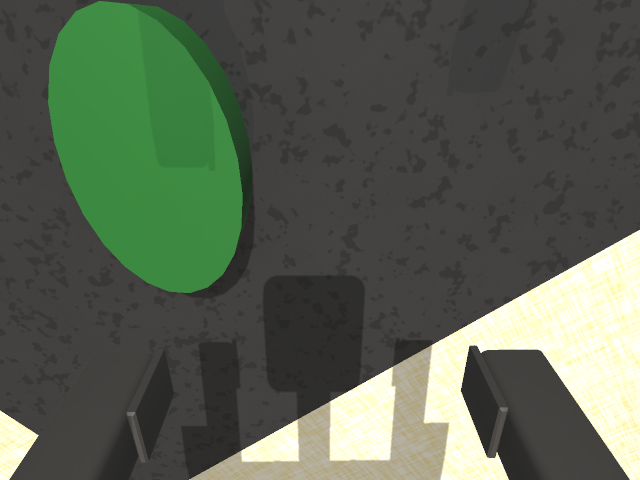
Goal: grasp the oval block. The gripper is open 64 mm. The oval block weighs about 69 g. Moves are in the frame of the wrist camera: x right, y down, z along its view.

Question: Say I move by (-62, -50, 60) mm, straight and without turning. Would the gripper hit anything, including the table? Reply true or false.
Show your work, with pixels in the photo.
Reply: Path of the gripper's tip: (317, 369) to (144, 178)
Height above the table: 72 mm to -4 mm
After 89 mm, a finger hits the oval block at (242, 192).
Answer: true

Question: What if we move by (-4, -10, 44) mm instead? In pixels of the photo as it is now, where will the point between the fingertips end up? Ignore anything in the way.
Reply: (306, 298)
